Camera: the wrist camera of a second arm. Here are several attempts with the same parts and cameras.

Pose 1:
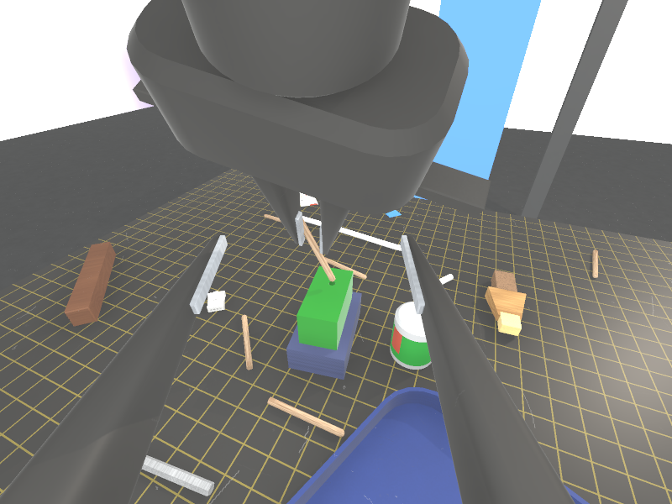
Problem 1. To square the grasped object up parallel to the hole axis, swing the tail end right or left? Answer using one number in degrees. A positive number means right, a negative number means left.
24

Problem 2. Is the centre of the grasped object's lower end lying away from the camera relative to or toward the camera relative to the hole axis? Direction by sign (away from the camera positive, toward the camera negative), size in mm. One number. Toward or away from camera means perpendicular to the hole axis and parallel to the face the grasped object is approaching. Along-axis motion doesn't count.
-4.0

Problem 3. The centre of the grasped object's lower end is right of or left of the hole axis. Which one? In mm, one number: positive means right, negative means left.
1.0
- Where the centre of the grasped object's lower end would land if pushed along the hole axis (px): (333, 286)
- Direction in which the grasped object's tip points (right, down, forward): [0.40, 0.77, 0.50]

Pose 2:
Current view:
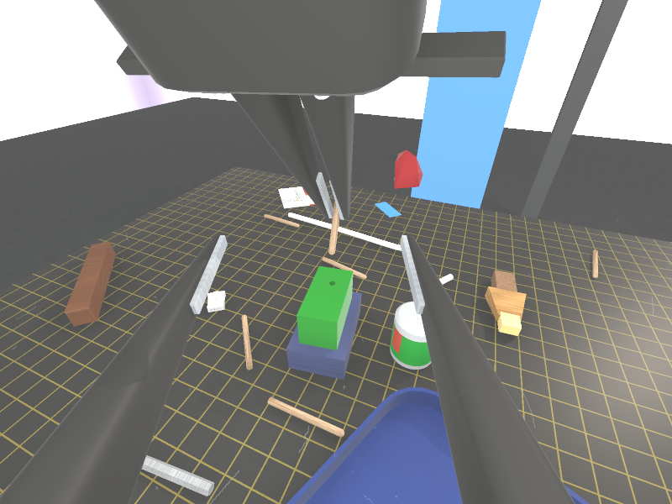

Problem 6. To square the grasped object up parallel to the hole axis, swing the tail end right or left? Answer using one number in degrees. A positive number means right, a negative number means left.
-6

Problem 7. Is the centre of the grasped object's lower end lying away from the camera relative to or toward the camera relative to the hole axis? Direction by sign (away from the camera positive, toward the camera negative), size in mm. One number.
-1.9

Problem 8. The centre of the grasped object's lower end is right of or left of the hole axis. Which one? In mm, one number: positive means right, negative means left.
-0.4
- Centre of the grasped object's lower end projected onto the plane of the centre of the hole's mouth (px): (331, 284)
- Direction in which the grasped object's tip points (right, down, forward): [-0.11, 0.81, 0.57]

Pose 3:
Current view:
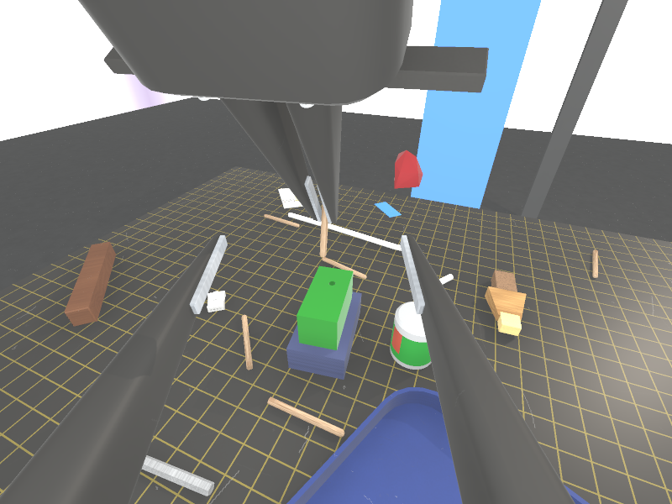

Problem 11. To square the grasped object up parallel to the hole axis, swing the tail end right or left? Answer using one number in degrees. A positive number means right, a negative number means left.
-3

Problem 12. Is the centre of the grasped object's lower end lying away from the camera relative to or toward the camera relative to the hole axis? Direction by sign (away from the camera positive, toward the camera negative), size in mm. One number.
-1.3

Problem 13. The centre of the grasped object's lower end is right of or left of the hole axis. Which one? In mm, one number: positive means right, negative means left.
-6.2
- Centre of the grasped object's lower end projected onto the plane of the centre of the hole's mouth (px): (323, 284)
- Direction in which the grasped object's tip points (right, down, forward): [-0.07, 0.80, 0.60]

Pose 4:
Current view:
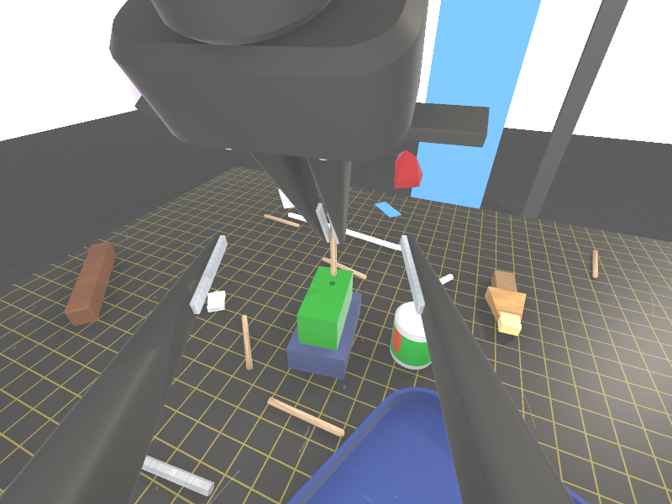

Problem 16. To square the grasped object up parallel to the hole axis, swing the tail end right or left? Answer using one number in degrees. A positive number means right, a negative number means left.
0

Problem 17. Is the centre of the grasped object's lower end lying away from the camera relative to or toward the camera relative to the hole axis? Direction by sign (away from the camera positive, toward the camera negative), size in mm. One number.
-1.6

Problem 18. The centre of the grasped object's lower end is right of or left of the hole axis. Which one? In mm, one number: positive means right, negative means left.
1.1
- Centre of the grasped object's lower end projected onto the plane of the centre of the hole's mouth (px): (333, 284)
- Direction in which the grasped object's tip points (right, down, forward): [0.00, 0.82, 0.57]

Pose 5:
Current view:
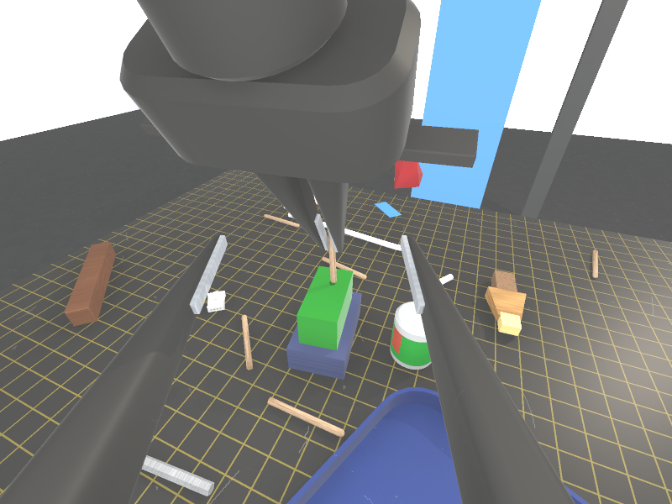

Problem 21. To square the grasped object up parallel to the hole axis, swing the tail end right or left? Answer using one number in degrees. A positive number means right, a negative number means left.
2

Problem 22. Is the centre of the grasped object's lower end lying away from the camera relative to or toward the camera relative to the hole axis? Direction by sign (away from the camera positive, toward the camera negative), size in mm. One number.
-0.3

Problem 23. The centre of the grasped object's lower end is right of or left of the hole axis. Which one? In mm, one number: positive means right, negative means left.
1.1
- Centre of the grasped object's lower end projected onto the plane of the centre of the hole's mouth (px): (333, 283)
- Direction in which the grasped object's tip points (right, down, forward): [0.03, 0.82, 0.56]

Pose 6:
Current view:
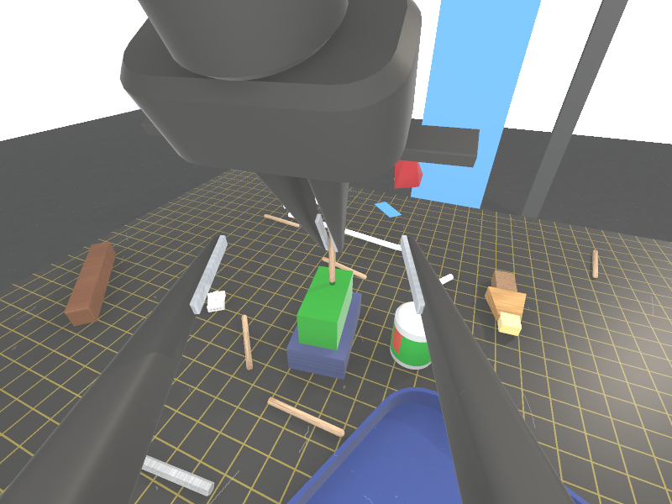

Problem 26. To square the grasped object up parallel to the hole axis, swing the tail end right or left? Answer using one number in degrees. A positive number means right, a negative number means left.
0

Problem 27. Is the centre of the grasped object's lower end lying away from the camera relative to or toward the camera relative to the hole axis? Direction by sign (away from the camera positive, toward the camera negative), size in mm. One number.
0.0

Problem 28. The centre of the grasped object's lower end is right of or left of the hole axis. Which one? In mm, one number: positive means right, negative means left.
0.0
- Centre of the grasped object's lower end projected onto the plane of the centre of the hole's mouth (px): (332, 283)
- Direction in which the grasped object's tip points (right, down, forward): [-0.01, 0.82, 0.58]

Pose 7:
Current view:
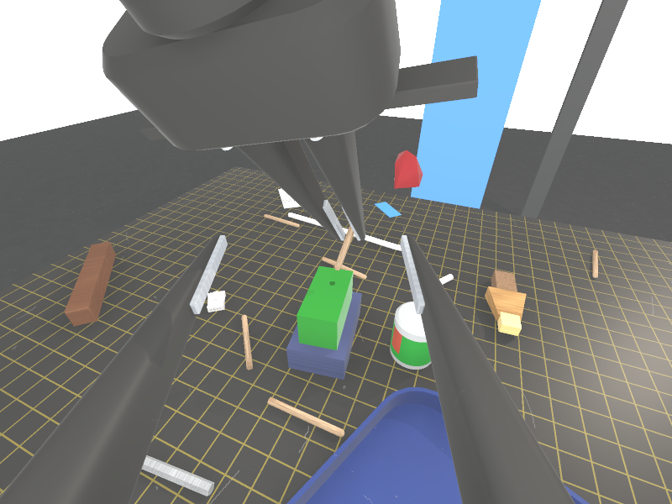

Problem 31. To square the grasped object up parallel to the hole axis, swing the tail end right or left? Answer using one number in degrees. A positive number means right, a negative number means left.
-15

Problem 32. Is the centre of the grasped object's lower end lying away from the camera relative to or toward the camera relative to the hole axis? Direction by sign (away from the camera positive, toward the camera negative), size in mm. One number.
0.2

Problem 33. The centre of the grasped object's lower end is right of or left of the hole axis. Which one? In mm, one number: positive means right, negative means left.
3.2
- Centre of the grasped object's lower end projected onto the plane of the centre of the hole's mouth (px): (336, 282)
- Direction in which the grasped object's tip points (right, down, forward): [-0.26, 0.74, 0.62]

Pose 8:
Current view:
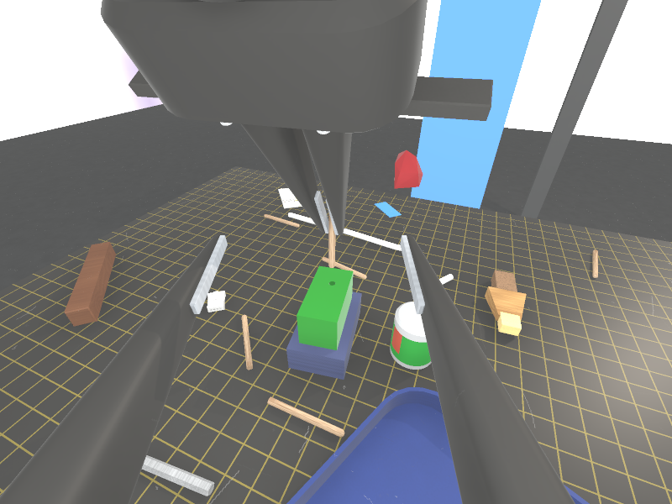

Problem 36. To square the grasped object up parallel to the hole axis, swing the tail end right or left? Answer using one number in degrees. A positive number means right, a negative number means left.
0

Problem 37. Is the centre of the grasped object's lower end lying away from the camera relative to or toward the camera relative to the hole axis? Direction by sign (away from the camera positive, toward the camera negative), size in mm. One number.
-1.3

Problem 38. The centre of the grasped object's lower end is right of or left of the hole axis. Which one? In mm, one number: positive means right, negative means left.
-0.2
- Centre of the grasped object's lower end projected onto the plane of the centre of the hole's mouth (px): (331, 284)
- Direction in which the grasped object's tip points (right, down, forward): [-0.01, 0.82, 0.57]
